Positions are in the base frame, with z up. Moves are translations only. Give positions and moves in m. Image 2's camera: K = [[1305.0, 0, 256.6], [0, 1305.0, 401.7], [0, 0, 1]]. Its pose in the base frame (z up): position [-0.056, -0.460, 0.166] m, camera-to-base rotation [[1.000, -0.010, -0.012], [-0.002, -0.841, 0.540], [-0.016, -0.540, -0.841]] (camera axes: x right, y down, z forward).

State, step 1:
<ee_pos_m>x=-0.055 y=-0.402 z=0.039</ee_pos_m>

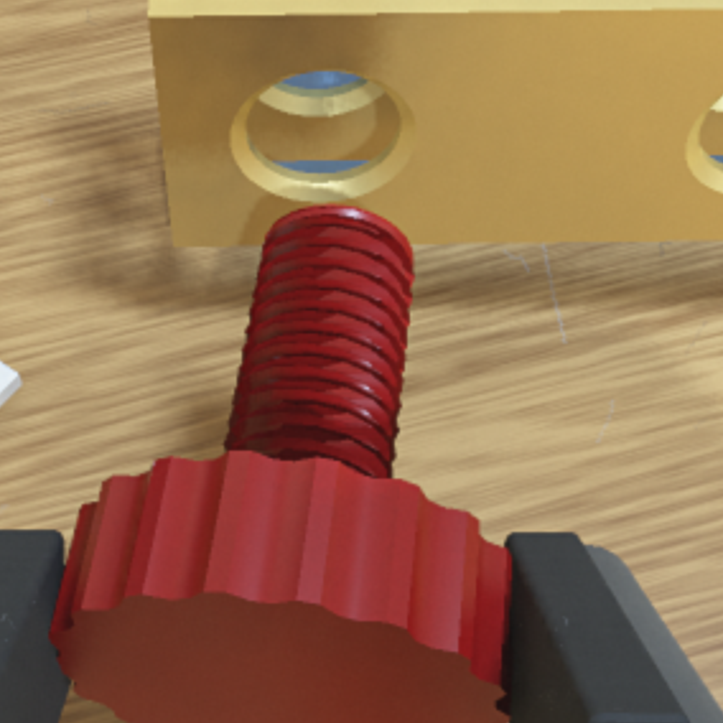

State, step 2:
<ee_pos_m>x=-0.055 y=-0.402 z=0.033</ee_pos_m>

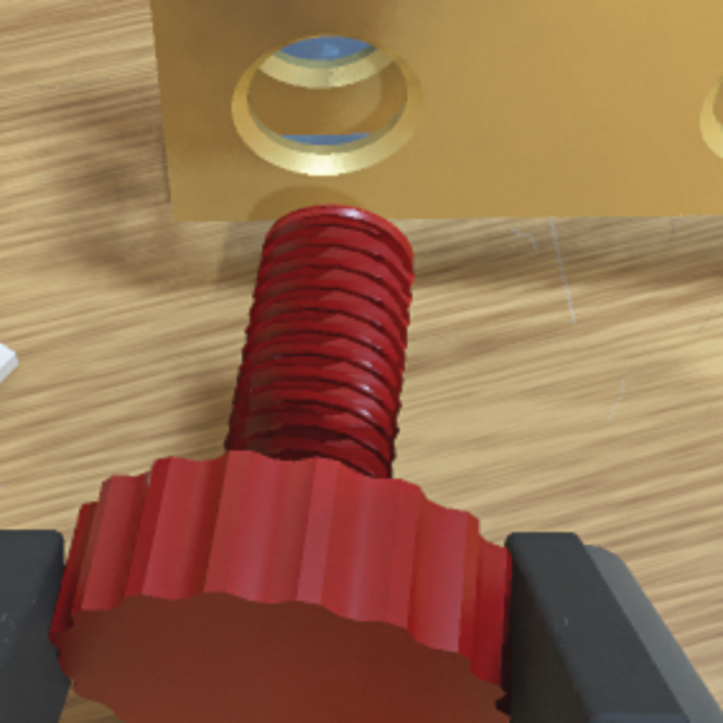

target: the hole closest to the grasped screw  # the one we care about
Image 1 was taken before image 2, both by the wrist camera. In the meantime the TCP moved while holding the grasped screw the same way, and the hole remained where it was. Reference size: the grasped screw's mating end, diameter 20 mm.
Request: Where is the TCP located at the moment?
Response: x=-0.055 y=-0.402 z=0.033

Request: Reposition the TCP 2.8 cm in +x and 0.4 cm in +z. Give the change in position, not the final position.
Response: x=0.028 y=0.000 z=0.004

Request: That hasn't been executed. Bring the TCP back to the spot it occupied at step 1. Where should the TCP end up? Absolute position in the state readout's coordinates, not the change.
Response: x=-0.055 y=-0.402 z=0.039
